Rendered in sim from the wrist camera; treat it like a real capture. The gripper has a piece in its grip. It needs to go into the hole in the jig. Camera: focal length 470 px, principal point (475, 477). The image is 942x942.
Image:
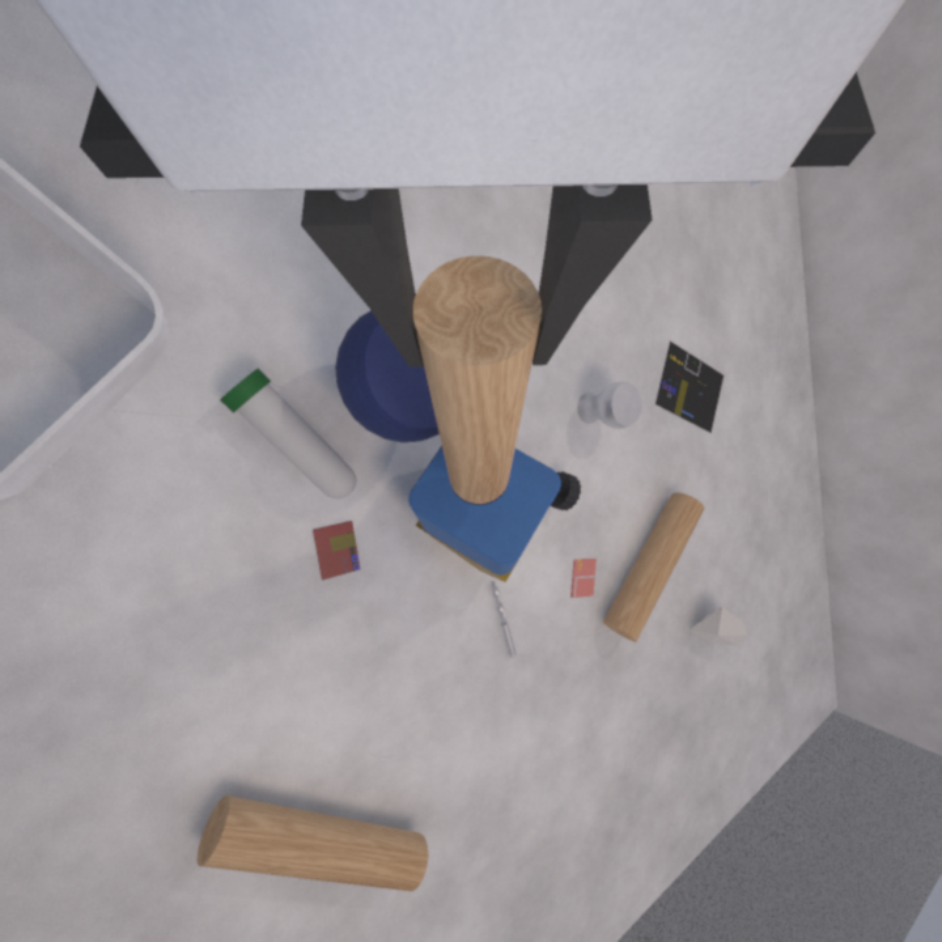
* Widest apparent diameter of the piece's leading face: 60 px
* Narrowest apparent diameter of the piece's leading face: 57 px
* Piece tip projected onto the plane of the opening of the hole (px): (479, 485)

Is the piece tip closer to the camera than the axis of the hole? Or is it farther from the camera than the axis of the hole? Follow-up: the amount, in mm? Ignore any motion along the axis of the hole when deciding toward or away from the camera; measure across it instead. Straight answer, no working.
5.2 mm closer

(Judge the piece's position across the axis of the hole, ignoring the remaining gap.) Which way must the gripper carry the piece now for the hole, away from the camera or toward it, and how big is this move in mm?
Away from the camera, 5.2 mm.
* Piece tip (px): (479, 474)

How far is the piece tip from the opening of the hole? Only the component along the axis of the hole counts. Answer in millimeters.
Unclear from this far: about 13 to 40 mm. A closer look would settle it.
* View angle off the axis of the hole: 17 degrees
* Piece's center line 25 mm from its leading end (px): (479, 458)
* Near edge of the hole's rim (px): (479, 505)
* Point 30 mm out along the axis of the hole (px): (479, 458)
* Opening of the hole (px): (479, 476)
